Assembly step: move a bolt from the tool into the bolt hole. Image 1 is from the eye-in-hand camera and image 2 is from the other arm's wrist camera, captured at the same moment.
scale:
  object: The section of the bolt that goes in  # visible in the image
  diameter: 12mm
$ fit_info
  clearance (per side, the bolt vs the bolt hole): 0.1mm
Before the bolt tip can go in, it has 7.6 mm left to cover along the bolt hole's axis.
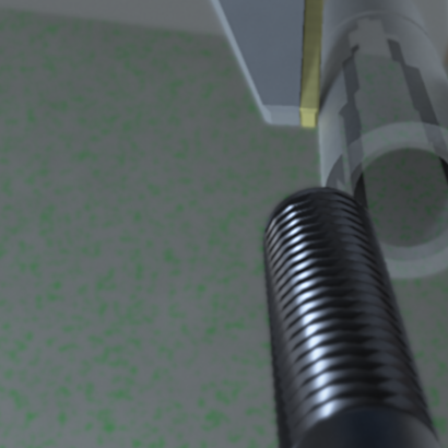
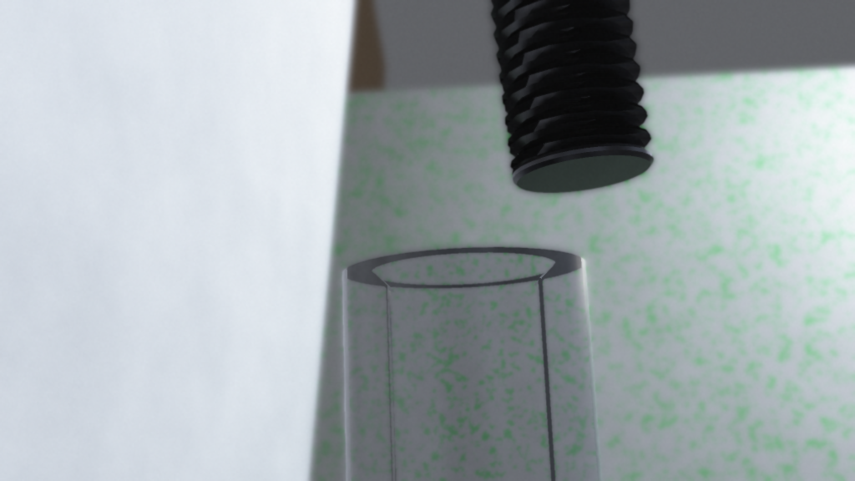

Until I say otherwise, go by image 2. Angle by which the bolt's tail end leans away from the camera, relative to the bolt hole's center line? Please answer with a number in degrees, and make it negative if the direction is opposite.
-1
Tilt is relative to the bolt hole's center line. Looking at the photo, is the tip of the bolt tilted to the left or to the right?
To the right.
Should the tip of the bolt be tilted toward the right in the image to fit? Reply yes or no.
no
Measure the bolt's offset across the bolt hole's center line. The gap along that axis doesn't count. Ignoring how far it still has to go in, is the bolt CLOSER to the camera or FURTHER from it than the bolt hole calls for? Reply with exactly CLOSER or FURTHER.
FURTHER
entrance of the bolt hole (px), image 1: (408, 202)
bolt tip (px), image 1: (318, 236)
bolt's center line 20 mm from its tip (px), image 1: (336, 331)
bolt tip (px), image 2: (582, 175)
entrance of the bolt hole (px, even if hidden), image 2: (463, 270)
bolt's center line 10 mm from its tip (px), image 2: (567, 61)
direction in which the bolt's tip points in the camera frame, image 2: [0.10, 0.98, -0.18]
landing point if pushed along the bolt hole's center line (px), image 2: (589, 267)
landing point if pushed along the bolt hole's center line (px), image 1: (317, 207)
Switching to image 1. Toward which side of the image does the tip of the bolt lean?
Left
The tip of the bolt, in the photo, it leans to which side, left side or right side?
left
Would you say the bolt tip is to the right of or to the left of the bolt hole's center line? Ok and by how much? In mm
10 mm left
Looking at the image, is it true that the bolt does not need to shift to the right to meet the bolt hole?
No
